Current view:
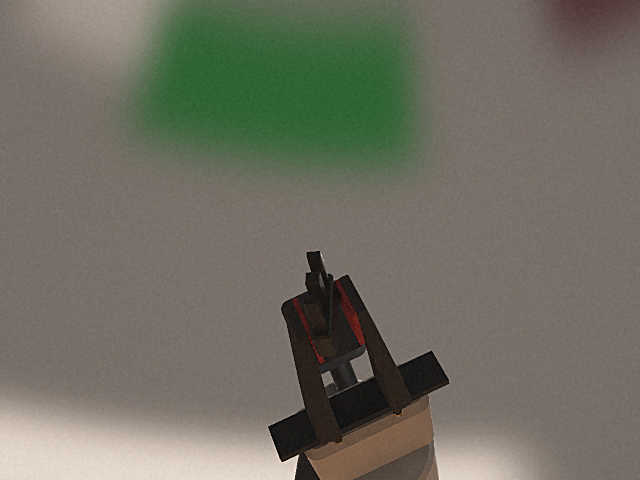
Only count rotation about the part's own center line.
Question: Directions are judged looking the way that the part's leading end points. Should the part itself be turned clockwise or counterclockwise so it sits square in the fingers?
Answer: Clockwise
